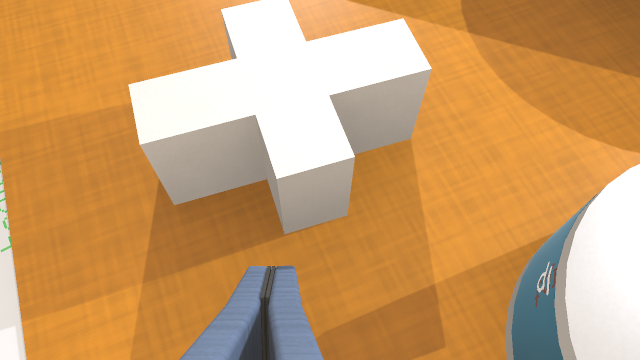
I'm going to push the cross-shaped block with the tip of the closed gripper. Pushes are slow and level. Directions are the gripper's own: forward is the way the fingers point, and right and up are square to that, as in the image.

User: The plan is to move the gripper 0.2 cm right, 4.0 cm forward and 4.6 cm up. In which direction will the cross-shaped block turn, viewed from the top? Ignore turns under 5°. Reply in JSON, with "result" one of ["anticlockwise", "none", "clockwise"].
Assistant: {"result": "none"}
